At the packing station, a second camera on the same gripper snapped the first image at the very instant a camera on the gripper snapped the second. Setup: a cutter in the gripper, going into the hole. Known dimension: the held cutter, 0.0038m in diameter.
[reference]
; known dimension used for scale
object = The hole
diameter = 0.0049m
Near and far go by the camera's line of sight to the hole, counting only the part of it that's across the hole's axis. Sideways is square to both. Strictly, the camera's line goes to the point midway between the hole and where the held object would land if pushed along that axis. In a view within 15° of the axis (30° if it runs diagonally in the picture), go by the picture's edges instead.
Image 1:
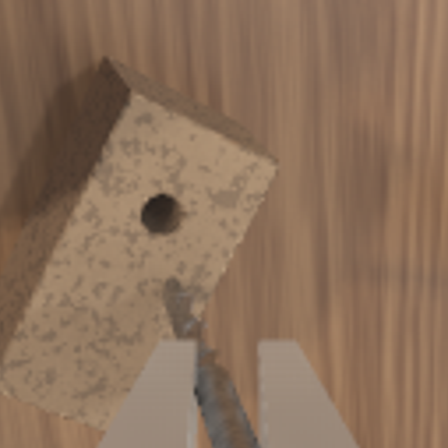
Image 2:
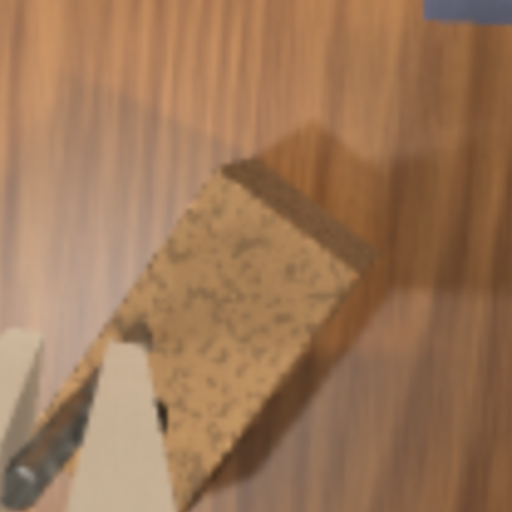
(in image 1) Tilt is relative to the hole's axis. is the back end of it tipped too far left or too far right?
left
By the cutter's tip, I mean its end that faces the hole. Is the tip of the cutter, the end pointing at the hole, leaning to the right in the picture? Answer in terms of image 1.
Yes
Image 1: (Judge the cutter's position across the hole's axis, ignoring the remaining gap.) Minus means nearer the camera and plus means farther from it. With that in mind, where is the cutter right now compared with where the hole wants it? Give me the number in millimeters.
+9 mm
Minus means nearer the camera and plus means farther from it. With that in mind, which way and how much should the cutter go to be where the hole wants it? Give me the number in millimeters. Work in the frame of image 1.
-9 mm
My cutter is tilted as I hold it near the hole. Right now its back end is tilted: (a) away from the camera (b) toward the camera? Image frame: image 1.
b
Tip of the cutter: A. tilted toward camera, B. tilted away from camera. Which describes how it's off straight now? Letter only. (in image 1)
B
